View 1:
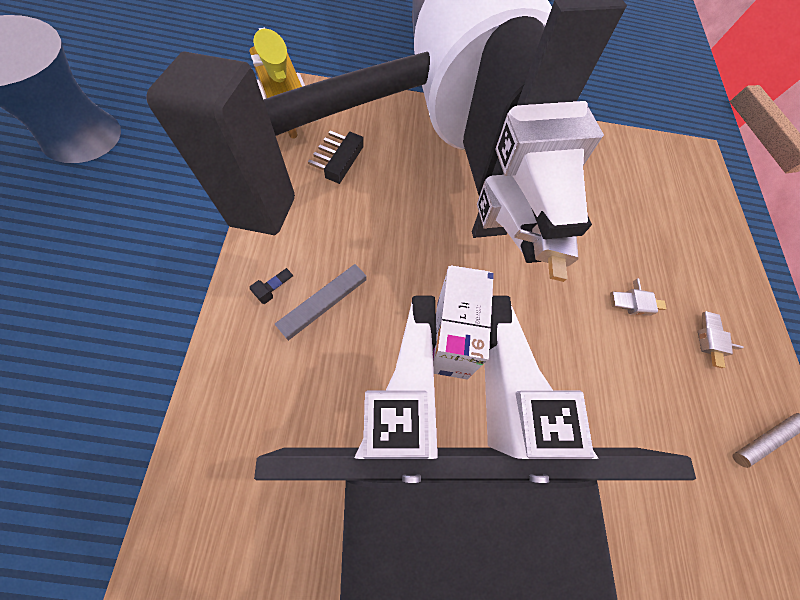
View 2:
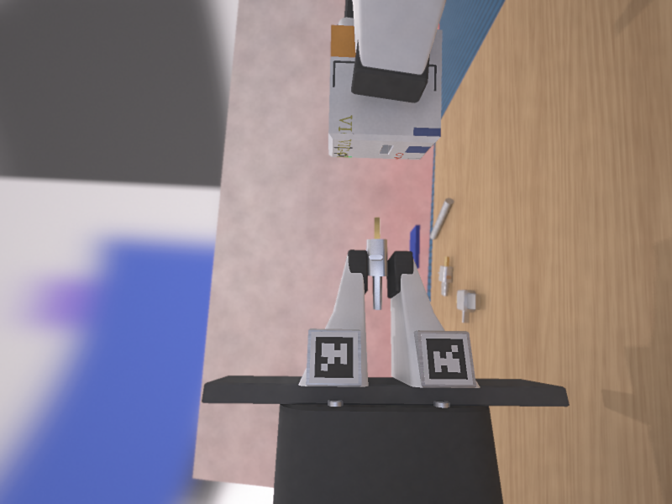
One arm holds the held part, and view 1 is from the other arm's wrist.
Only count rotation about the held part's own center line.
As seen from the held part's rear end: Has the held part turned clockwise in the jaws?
No
